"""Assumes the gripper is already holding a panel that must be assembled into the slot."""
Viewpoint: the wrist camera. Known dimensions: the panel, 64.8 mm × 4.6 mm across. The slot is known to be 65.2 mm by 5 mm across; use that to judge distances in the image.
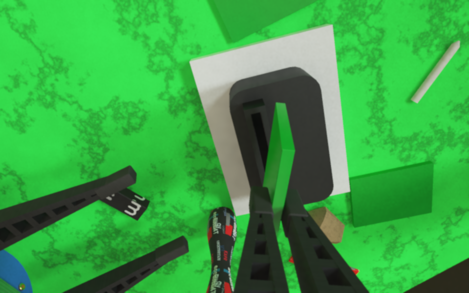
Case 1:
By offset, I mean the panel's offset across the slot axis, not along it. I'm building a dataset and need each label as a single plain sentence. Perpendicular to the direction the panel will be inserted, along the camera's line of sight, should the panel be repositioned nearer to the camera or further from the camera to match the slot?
It should be repositioned further from the camera.
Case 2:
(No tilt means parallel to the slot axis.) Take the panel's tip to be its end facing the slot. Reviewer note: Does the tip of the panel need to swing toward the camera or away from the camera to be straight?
The tip needs to swing 2° away from the camera.
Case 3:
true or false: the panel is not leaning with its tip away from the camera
true
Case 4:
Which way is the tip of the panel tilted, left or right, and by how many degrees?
Right, 6 degrees
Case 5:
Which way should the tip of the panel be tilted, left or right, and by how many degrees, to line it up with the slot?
Left, 6 degrees
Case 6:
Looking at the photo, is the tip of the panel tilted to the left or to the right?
To the right.
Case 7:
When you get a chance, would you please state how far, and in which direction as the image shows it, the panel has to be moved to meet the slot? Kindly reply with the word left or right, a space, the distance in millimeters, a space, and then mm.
left 2.9 mm
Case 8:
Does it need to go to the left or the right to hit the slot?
left
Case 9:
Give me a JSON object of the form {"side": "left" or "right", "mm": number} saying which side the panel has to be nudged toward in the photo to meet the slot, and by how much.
{"side": "left", "mm": 2.9}
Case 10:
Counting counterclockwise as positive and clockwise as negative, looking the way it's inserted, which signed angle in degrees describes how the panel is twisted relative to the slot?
-19°
